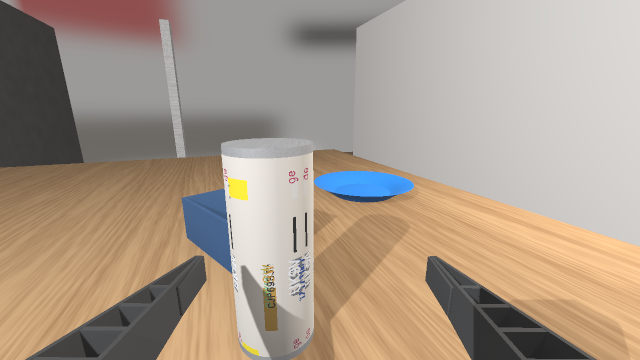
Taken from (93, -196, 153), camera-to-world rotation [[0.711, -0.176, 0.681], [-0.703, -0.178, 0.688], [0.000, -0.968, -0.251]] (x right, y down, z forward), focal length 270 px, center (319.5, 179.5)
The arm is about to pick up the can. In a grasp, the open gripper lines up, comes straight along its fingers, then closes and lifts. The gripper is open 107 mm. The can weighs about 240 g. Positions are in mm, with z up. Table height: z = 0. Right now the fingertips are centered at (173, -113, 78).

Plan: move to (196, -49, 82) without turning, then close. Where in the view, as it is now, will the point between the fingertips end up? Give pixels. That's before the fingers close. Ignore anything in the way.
(276, 214)

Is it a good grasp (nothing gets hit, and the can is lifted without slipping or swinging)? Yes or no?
Yes

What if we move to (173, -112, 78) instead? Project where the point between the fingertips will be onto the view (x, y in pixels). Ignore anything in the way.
(315, 267)

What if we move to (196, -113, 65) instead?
(345, 273)

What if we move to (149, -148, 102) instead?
(339, 278)

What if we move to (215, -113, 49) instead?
(364, 283)

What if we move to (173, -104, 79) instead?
(303, 260)

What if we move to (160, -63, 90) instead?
(238, 224)

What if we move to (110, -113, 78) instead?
(176, 344)
